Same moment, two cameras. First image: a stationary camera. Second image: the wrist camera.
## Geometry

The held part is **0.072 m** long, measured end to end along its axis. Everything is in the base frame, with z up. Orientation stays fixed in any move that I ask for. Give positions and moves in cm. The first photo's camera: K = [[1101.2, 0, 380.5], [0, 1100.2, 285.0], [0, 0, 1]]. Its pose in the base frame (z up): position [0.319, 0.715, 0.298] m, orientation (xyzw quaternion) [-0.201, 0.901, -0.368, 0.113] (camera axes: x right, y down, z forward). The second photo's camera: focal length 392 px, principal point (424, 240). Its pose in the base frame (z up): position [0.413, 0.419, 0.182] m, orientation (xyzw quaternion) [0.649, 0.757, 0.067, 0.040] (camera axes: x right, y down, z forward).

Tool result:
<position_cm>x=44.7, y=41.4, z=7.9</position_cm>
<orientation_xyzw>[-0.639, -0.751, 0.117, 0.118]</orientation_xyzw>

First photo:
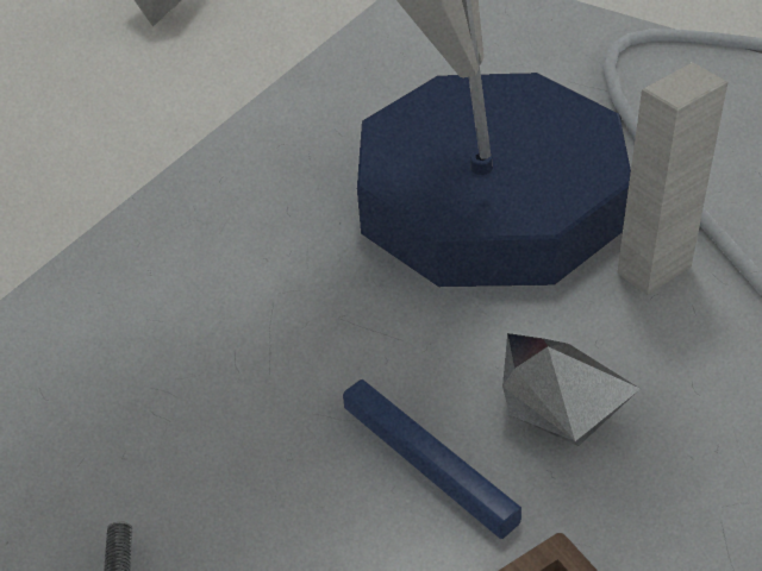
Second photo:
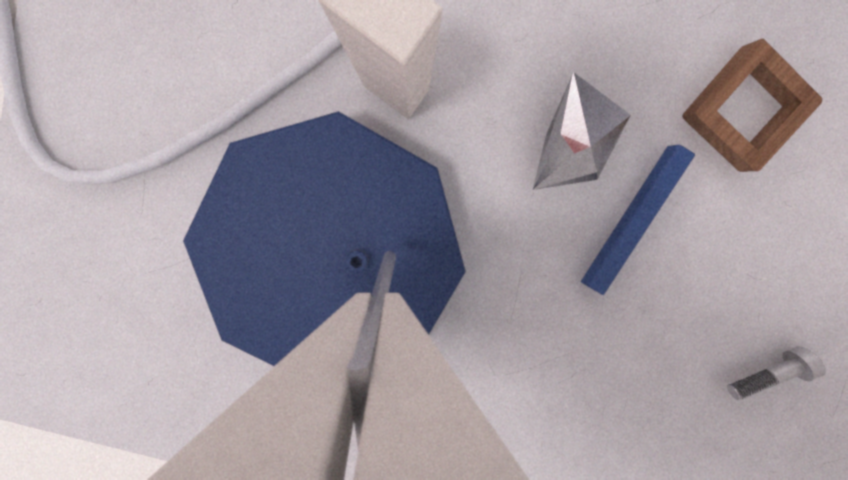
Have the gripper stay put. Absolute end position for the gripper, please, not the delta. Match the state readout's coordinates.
x=44.7, y=41.4, z=7.9
